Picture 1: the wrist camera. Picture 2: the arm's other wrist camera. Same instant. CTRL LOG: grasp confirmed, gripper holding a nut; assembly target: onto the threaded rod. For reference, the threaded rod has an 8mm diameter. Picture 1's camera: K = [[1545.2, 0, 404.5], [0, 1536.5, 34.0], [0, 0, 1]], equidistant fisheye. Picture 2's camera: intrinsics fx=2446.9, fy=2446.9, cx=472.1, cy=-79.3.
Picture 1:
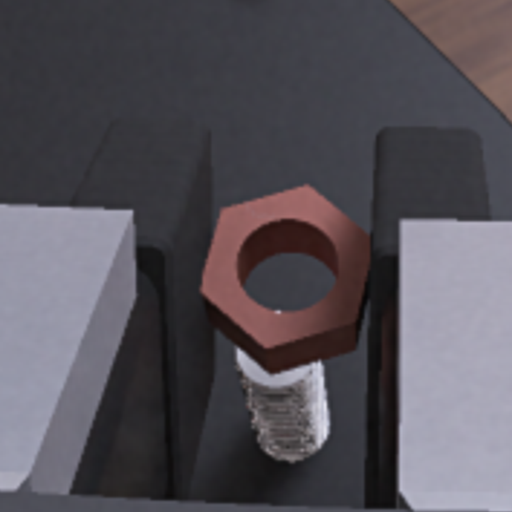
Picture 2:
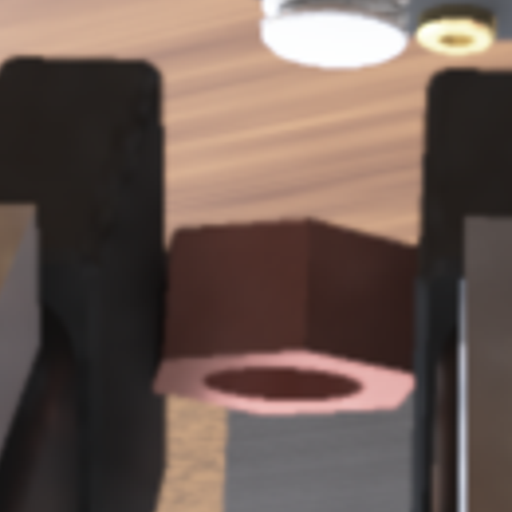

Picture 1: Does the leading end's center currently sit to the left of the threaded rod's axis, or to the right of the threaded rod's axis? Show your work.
Leading end at (291, 297), threaded rod at (276, 349)
Gap along the axis ≈ 11.6 mm
Pushed straight on, it lands at (298, 343)
Its miss has a component of 23.1 px to the right
Scale that way ≈ 10.98 px/mm
Offset = 23.1 / 10.98 = 2.1 mm
=> Right

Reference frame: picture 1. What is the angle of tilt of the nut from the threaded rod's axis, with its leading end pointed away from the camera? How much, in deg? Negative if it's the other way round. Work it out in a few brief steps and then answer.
If it were straight, the nut would be seen about 22° from end-on
It's seen about 23° from end-on
Its tail end leans 23 - 22 = 1° further from the camera, so its leading end points nearer to the camera
=> -1

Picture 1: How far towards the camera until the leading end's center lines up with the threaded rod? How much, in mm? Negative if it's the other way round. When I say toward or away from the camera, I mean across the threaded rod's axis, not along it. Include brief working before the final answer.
Picture 1: leading end at (291, 297), threaded rod at (276, 349)
Picture 2: leading end at (290, 254), threaded rod at (335, 41)
Let g be the gap along the axis, d the offset away from picture 1's camera, and s the offset to the right in picture 1
s ≈ 2.1 mm
In picture 1 it looks 4.1 mm out along the axis: 0.34 g + 0.94 d - 0.02 s = 4.1
In picture 2 it looks 11.1 mm out along the axis: 0.93 g + 0.35 d + 0.09 s = 11.1
Solving: g = 11.7 mm, d = 0.2 mm
=> 0.2

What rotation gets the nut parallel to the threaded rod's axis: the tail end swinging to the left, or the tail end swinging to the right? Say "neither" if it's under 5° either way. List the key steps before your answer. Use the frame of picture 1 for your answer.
Leading end at (291, 297)
10 mm back along its center line: (285, 248)
If it were straight, that would be at (283, 250)
The difference has a component of 2.2 px to the right
At about 12.75 px/mm, that's 2.2 / 12.75 = 0.2 mm
Its tail end leans asin(0.2 / 10) = 1° that way, so its leading end points to the left
=> neither
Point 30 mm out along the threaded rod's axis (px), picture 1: (248, 212)
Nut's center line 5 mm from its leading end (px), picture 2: (285, 349)
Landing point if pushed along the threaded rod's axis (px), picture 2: (298, 44)
